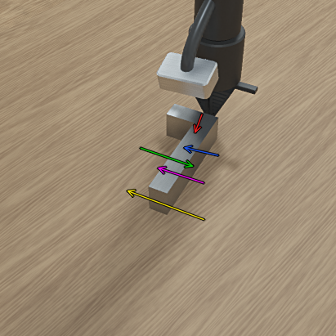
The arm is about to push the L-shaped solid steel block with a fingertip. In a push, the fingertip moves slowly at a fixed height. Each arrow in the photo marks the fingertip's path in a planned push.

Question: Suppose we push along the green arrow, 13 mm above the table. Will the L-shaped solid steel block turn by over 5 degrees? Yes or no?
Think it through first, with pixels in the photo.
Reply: The push goes from (140, 148) to (192, 166).
In the photo, it goes mostly right.
The center of mass is at (185, 152).
The push's line passes below the center of mass.
Pushing right, below the center of mass, turns it counterclockwise.
Answer: Yes
